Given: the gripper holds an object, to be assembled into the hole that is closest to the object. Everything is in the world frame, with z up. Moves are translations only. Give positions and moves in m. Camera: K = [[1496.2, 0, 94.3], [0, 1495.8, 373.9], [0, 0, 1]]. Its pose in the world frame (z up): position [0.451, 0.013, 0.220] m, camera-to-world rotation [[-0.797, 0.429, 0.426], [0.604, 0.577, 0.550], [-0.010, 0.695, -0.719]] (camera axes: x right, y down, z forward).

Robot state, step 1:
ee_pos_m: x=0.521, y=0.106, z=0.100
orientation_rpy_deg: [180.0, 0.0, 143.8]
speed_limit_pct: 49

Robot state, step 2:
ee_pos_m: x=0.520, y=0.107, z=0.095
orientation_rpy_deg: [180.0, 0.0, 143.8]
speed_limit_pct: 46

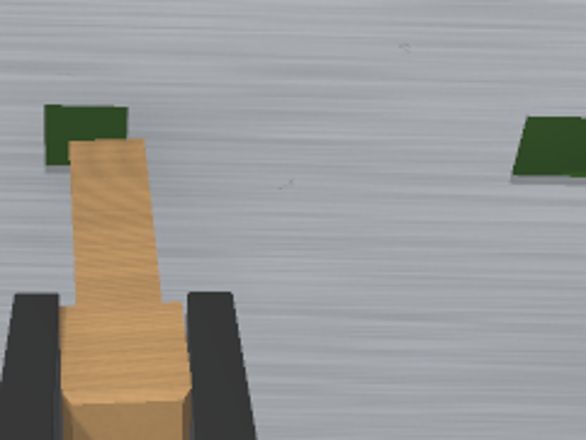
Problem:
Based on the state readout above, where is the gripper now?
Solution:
x=0.520, y=0.107, z=0.095
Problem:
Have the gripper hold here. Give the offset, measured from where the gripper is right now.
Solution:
x=0.000, y=0.000, z=0.000
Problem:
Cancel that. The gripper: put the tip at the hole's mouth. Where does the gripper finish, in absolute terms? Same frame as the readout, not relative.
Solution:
x=0.520, y=0.102, z=0.093
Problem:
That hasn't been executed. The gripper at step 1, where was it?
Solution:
x=0.521, y=0.106, z=0.100
